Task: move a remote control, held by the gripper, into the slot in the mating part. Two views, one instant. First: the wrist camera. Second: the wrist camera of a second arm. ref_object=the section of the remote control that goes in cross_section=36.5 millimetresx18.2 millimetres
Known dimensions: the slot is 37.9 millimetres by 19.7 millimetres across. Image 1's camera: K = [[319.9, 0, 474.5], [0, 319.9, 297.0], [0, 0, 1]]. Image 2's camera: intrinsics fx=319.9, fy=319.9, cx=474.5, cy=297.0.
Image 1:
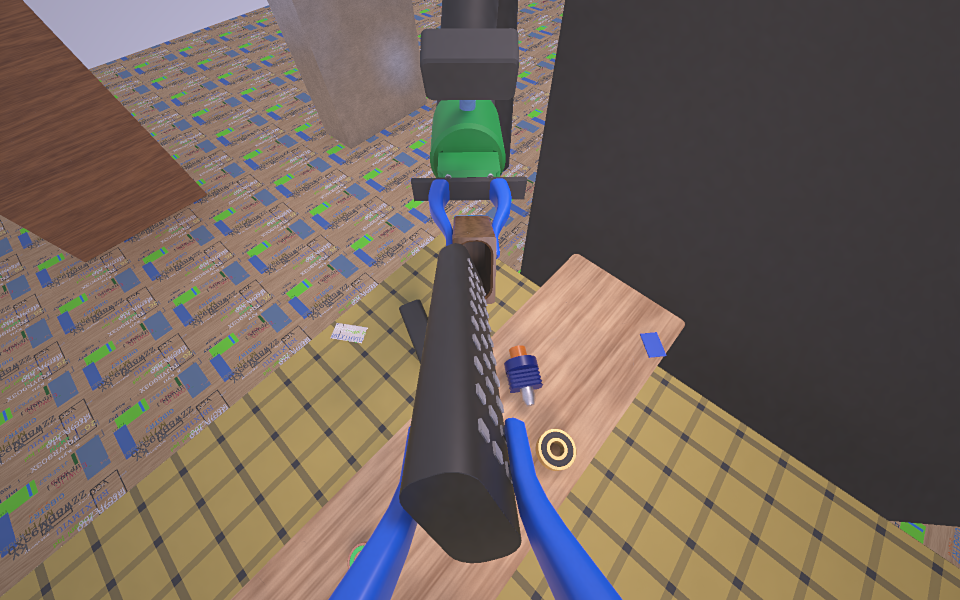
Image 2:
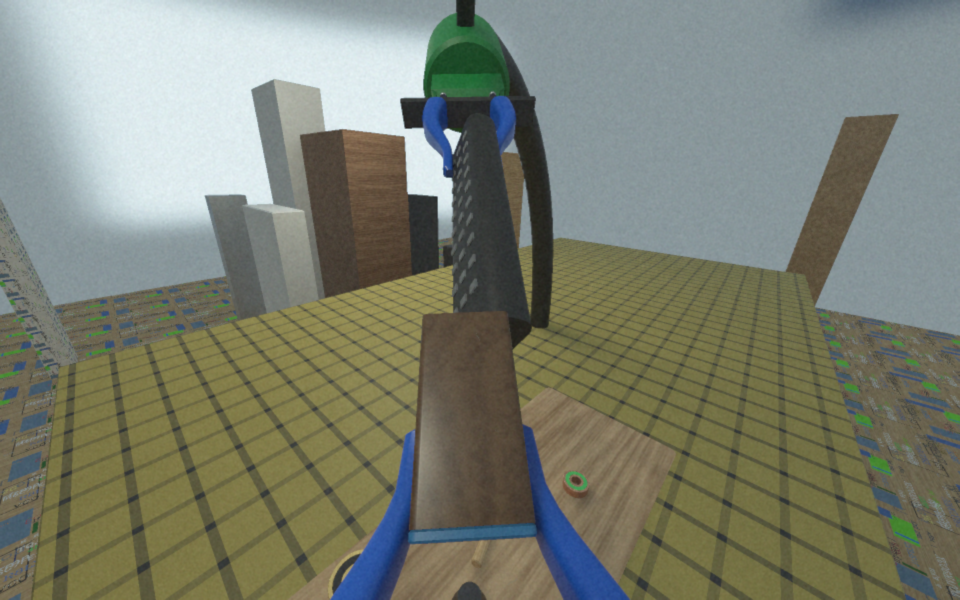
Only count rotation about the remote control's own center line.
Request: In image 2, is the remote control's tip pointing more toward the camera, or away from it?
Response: toward

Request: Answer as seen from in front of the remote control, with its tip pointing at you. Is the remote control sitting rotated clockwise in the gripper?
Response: yes

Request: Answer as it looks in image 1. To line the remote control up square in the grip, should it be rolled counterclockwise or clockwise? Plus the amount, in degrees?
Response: clockwise, 23 degrees

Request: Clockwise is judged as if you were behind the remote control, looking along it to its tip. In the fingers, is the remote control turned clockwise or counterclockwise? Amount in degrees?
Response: counterclockwise, 23 degrees

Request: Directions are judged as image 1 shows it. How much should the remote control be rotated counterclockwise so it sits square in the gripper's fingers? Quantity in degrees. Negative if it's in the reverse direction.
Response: -23
